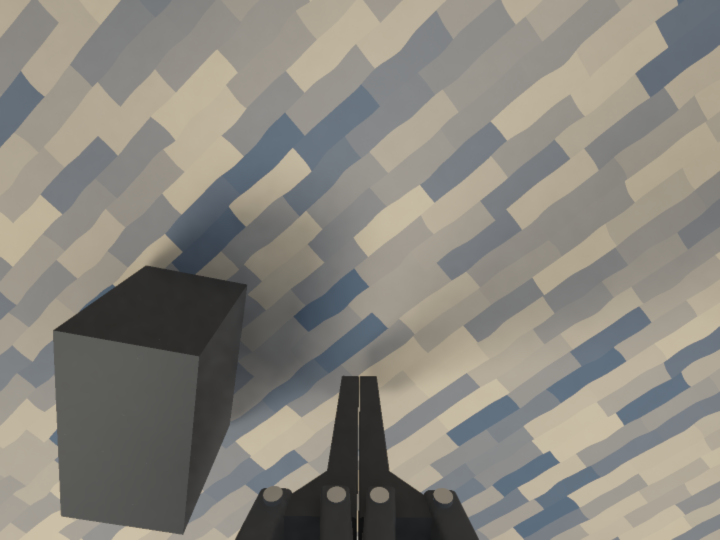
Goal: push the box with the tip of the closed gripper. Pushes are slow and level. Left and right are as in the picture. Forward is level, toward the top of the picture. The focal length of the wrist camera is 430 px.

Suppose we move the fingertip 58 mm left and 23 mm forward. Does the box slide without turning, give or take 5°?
No
